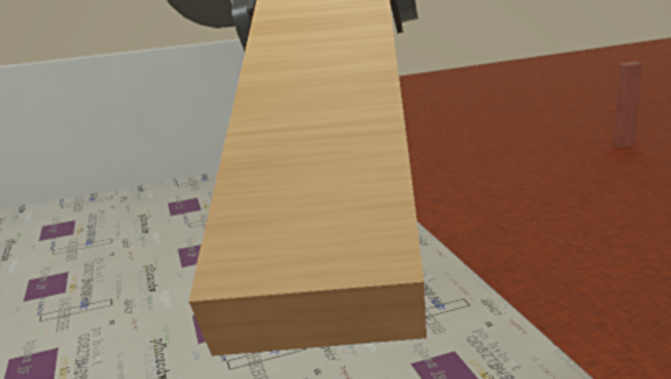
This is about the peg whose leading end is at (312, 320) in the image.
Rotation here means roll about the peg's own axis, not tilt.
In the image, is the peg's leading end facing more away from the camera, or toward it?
toward

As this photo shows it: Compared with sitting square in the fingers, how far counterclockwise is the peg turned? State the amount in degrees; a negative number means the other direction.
-8.8
